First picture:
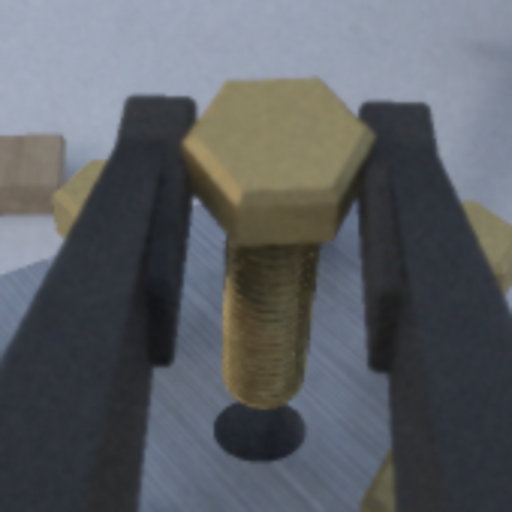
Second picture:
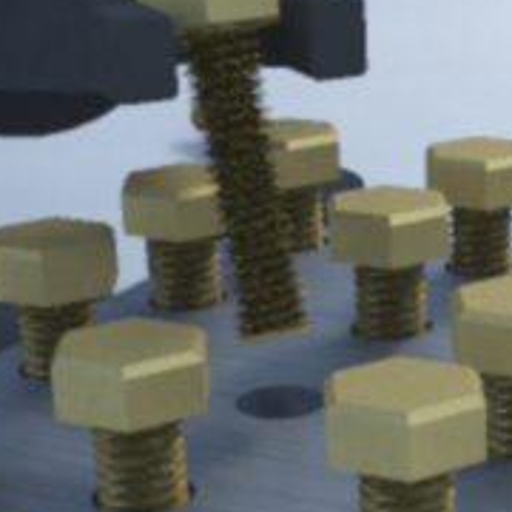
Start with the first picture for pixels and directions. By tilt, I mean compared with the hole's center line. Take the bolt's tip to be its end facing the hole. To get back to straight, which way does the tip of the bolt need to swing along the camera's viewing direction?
Toward the camera
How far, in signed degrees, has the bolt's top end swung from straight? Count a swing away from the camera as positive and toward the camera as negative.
-17°
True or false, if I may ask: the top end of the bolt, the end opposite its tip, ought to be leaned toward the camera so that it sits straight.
False
